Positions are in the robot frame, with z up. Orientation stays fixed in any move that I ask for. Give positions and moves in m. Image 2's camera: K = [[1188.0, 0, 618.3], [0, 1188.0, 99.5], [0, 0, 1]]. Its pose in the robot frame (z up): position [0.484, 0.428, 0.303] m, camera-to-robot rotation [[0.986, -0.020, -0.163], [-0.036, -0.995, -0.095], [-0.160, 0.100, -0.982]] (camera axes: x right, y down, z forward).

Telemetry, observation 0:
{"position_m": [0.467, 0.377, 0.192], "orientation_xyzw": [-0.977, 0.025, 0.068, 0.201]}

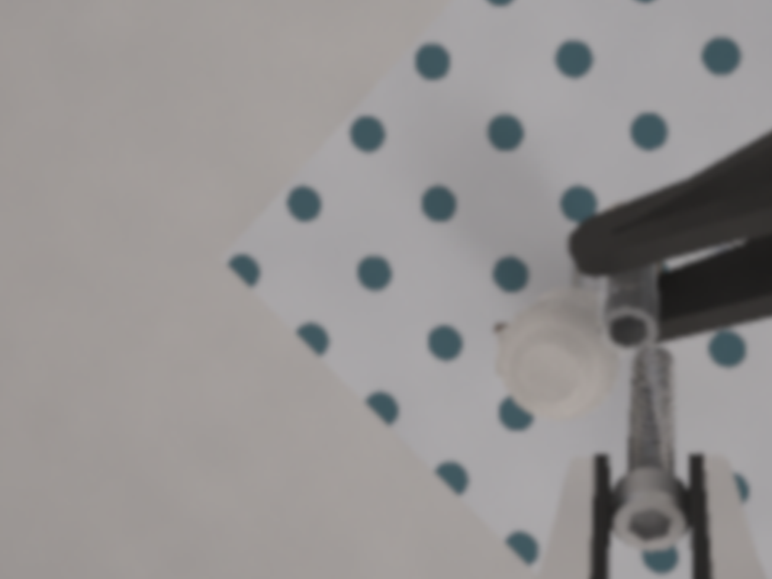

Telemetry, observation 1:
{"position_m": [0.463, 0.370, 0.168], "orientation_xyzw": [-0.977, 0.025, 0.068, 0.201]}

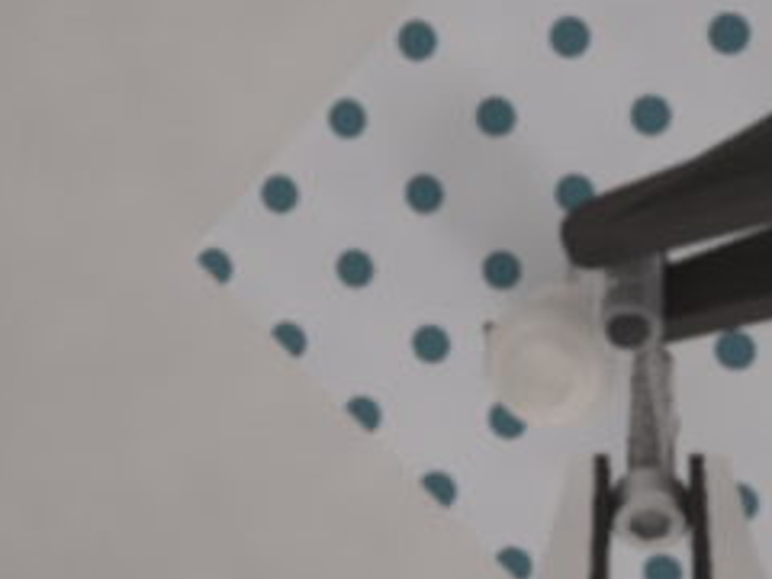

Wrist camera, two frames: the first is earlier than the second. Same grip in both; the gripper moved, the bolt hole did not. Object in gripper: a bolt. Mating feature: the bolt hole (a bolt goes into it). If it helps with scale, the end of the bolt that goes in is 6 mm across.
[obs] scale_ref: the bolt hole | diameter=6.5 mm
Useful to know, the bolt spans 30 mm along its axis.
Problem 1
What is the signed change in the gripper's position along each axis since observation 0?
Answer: [-0.004, -0.007, -0.024]

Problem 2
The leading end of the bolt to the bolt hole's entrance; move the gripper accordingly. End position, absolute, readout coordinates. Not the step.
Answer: [0.459, 0.373, 0.164]

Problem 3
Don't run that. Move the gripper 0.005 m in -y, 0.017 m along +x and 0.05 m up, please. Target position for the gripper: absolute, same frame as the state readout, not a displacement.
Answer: [0.480, 0.365, 0.218]
